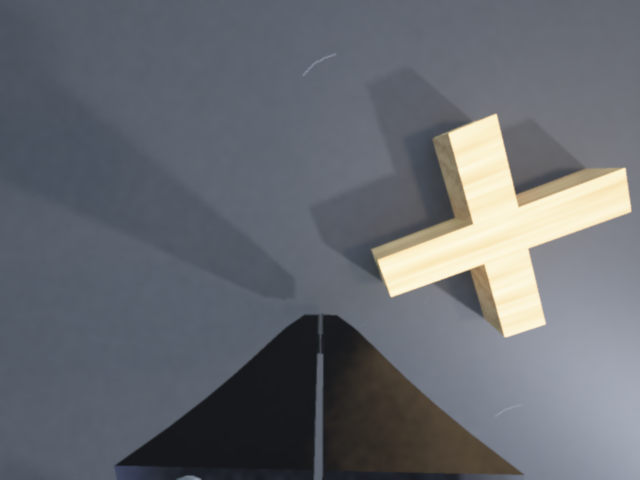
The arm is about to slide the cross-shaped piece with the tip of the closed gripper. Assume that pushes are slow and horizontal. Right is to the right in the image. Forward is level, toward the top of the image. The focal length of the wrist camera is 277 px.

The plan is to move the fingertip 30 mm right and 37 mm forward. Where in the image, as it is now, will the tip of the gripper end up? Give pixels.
(396, 237)

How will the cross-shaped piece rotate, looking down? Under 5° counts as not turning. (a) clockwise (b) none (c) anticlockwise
a
